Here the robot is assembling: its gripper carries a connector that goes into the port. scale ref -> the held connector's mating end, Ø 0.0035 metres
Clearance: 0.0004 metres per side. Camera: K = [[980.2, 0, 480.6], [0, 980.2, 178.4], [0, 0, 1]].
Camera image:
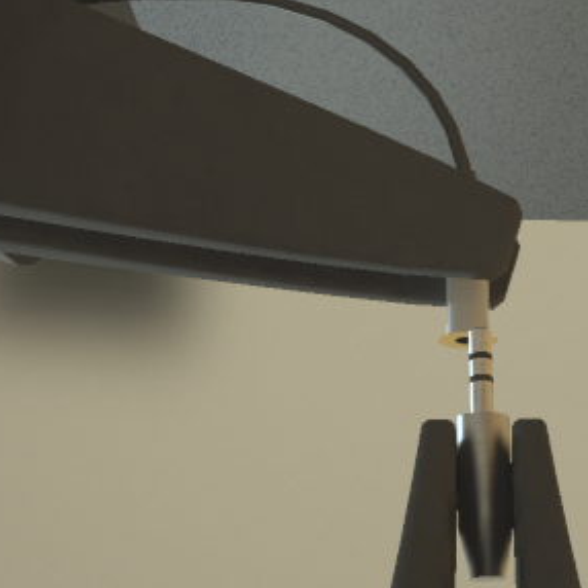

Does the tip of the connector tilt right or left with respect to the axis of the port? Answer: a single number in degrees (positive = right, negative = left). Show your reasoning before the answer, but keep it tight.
Tip at (479, 329)
30 mm back along its center line: (485, 532)
If it were straight, that would be at (481, 534)
The difference has a component of 4.3 px right
At about 7.11 px/mm, that's 4.3 / 7.11 = 0.6 mm
Its rear end leans asin(0.6 / 30) = 1° that way, so its tip points left
Answer: -1

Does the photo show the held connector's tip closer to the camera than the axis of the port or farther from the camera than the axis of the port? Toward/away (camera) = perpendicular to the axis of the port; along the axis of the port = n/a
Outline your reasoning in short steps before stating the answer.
Tip at (479, 329), port at (467, 340)
Gap along the axis ≈ 0.2 mm
Pushed straight in, it lands at (479, 327)
Its miss has a component of 12.2 px closer to the camera
Scale that way ≈ 1.87 px/mm
Offset = 12.2 / 1.87 = 6.5 mm
Answer: closer

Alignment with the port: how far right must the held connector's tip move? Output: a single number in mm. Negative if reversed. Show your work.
Tip at (479, 329), port at (467, 340)
Gap along the axis ≈ 0.2 mm
Pushed straight in, it lands at (479, 327)
Its miss has a component of 12.0 px right
Scale that way ≈ 6.33 px/mm
Offset = 12.0 / 6.33 = 1.9 mm
Answer: -1.9

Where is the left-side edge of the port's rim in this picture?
(454, 340)

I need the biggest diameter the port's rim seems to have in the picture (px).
26 px

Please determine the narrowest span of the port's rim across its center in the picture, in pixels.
8 px

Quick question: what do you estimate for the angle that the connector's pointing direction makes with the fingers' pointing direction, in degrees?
37°
